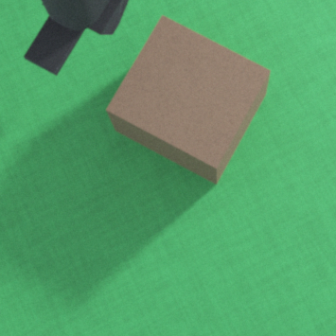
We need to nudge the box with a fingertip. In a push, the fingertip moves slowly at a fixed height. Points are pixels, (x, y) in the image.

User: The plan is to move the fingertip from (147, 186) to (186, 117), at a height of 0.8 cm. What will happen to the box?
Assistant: It slides along with almost no turn.
